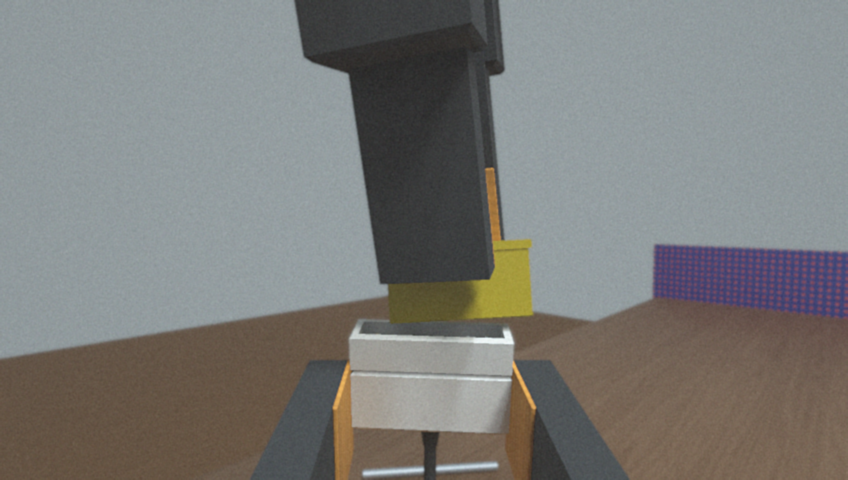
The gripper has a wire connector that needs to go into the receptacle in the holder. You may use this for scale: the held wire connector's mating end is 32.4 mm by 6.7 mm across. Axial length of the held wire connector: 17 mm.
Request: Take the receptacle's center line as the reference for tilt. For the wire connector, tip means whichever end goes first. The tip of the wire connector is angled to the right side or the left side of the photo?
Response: It is angled to the right side.

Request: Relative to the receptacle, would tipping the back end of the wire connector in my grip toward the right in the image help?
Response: Yes

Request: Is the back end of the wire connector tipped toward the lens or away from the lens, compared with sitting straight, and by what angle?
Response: Away from the lens, 14°

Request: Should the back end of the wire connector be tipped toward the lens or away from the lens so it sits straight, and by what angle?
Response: Toward the lens, 14°

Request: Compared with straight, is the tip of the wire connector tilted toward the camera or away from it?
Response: The tip is tilted 14° toward the camera.

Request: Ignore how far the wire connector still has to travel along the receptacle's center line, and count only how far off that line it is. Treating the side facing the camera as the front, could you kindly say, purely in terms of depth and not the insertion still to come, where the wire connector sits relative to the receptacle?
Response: Behind it

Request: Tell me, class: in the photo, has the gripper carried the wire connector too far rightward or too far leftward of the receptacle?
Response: It has carried it too far rightward.

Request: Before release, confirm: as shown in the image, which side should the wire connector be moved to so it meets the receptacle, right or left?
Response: Left

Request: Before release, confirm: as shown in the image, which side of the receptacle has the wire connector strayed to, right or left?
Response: Right
